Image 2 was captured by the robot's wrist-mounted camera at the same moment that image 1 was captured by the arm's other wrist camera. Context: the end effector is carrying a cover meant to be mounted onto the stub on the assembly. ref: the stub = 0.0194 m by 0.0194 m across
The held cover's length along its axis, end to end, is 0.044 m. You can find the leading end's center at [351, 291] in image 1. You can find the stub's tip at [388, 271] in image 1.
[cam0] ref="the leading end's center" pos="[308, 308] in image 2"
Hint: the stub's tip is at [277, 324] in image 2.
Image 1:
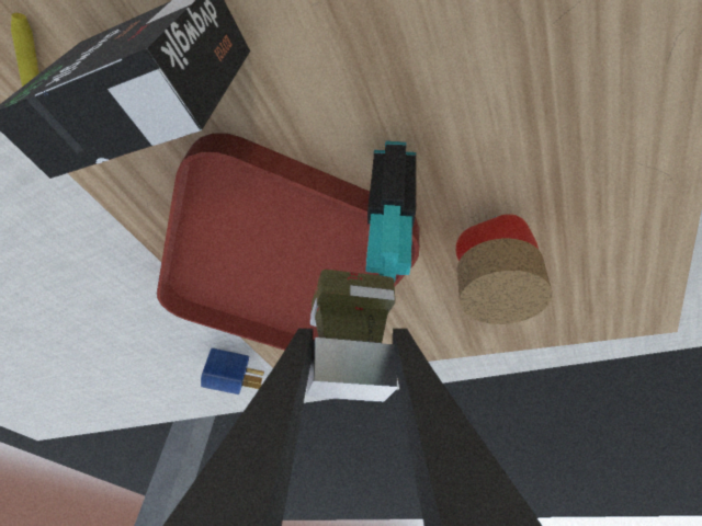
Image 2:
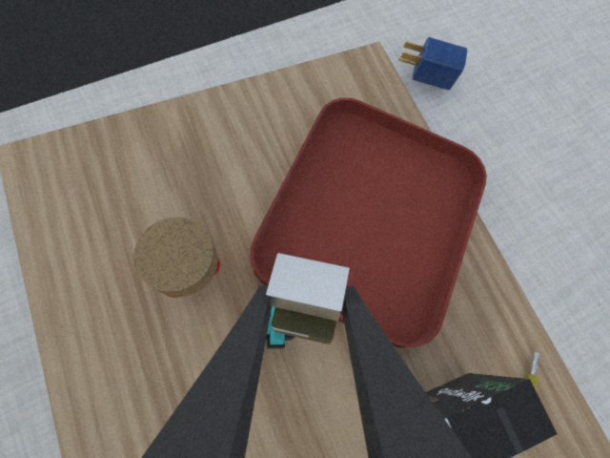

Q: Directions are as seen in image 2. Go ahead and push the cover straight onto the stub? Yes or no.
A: No. Tilt the cover's tail end 5° to the right and 9° toward the bottom of the picture, pivoting on its leading end. Turn it 13° anticlockwise, as seen from its tail end. Move the cover 15.4 mm to the left and 7.4 mm toward the bottom of the picture. Then slide it straight on.
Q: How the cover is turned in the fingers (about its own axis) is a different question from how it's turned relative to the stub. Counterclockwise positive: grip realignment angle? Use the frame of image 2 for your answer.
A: +13°
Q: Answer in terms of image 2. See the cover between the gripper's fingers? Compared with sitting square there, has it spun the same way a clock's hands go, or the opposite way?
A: It has spun the same way as a clock's hands, by 13°.
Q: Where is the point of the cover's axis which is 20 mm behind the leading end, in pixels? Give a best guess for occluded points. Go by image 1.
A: [351, 333]
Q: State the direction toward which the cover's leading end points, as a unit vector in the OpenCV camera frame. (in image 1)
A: [0.00, -0.83, 0.55]
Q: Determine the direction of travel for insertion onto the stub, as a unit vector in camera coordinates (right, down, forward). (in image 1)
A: [0.10, -0.74, 0.67]
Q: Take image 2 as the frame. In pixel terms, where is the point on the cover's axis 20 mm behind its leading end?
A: [308, 297]
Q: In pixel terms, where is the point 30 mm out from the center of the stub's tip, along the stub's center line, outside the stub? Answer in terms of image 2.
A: [279, 319]
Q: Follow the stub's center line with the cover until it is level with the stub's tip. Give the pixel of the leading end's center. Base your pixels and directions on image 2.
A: [306, 310]
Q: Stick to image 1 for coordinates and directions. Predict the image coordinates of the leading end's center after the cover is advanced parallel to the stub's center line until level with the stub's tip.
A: [352, 279]
